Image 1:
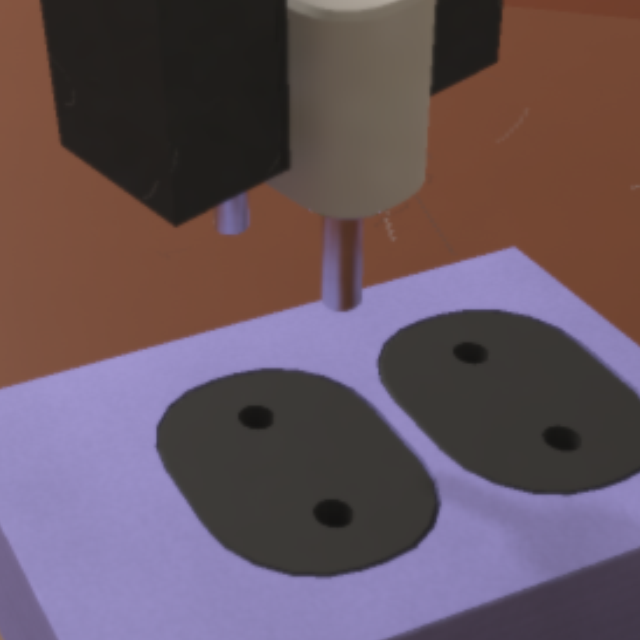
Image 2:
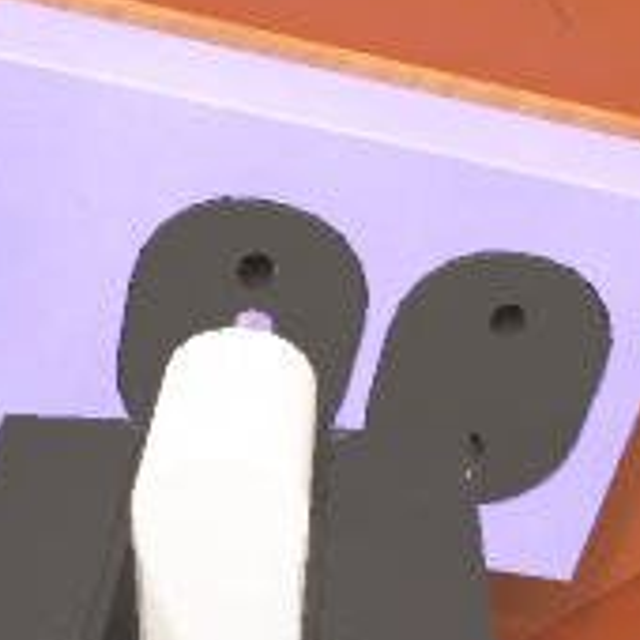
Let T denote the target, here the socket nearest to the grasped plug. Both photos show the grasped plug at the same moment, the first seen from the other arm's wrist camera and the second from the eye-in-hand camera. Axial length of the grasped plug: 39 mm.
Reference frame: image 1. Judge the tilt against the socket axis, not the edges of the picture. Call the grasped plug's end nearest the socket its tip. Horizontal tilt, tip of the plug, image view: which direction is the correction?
Left
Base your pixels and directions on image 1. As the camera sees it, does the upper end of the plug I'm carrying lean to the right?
No
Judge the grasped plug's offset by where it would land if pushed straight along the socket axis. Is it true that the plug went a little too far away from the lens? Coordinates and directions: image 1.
Yes
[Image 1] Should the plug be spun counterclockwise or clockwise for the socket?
Clockwise
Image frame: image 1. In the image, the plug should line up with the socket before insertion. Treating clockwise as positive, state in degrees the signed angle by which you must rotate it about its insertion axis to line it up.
+12°
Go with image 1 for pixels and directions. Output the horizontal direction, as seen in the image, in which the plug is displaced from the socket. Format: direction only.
left
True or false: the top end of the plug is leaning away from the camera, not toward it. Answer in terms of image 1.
False
